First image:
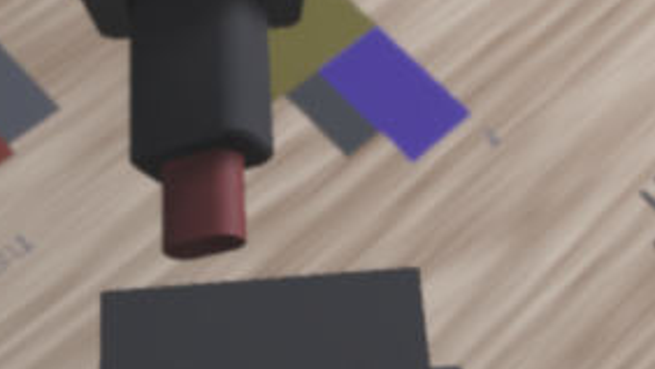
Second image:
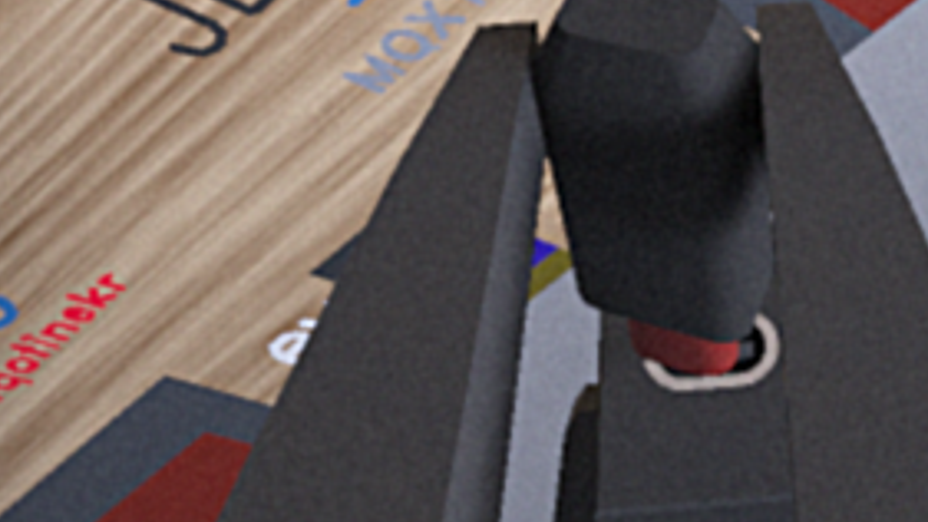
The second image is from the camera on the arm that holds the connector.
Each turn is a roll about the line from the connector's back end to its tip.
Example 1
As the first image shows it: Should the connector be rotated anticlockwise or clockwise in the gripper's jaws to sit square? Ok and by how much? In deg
21.7 degrees clockwise

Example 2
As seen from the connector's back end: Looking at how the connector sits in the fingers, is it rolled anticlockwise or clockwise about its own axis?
clockwise

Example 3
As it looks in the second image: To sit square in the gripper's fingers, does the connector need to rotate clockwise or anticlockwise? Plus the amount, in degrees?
21.7 degrees anticlockwise

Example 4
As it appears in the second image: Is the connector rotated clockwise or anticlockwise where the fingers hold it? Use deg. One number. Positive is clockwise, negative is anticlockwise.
21.7

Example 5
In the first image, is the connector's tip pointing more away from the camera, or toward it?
toward
